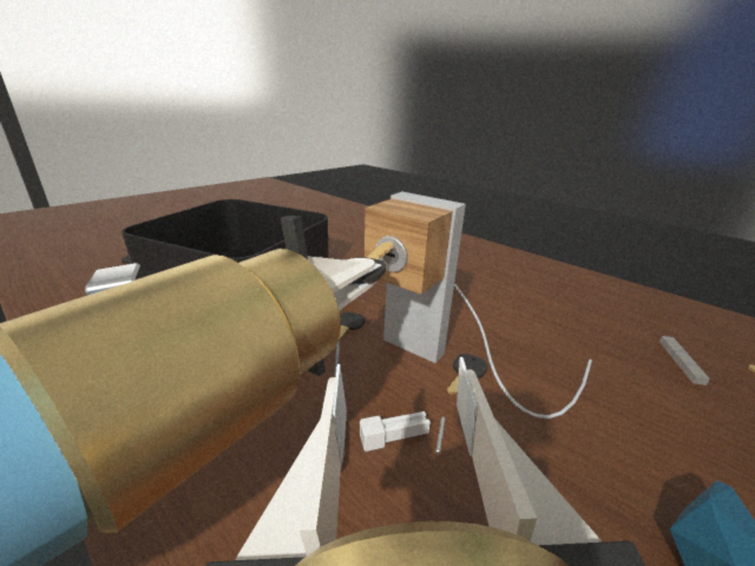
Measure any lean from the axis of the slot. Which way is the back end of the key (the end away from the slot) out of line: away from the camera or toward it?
Toward it
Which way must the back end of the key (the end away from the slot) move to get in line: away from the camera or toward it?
Away from the camera
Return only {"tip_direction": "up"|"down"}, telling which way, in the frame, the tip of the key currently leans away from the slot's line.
{"tip_direction": "up"}
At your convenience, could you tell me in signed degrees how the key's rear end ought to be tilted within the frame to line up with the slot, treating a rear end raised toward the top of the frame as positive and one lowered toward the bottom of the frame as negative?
+10°
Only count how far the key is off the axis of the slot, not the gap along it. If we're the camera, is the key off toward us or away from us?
toward us
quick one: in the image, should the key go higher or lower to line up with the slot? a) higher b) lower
b
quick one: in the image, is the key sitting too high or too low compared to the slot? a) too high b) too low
a
